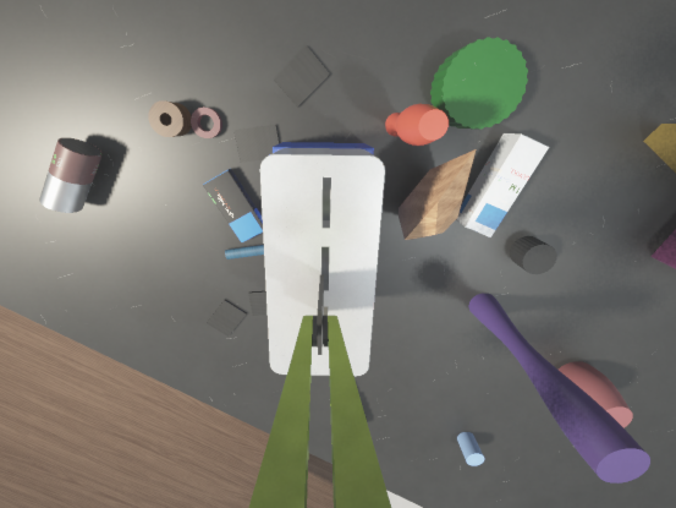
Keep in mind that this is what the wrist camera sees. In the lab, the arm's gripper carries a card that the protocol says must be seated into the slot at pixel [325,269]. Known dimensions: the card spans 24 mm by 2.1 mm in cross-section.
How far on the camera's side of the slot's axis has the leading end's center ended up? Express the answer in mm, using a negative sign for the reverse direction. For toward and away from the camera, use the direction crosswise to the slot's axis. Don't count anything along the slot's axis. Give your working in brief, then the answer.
Leading end at [321, 293], slot at [325, 269]
Gap along the axis ≈ 1.2 mm
Pushed straight in, it lands at [321, 292]
Its miss has a component of 23.4 px farther from the camera
Scale that way ≈ 1.62 px/mm
Offset = 23.4 / 1.62 = 14.4 mm
Final answer: -14.4
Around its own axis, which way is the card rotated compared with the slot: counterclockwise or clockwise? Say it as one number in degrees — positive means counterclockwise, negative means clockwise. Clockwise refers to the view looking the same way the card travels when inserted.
1
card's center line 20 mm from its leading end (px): [320, 316]
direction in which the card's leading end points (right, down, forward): [0.03, -0.31, 0.95]
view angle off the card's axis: 32 deg
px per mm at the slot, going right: 1.9
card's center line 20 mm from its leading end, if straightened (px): [321, 316]
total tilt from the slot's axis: 1 deg
